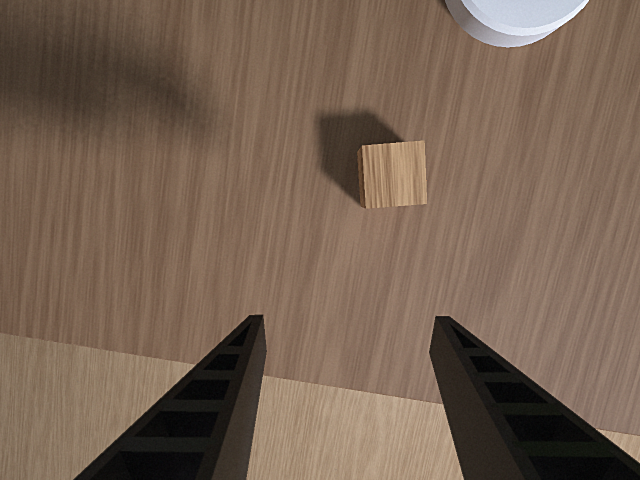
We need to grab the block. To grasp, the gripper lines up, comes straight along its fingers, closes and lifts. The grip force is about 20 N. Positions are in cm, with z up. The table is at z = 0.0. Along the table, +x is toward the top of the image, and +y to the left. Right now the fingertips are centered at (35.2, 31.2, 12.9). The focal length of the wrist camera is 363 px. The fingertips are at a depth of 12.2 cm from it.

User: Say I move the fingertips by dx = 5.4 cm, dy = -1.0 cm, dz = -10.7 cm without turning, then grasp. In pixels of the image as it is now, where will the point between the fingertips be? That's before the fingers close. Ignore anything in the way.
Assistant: (354, 181)

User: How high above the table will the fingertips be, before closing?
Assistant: 2.2 cm

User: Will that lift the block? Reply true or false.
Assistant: false
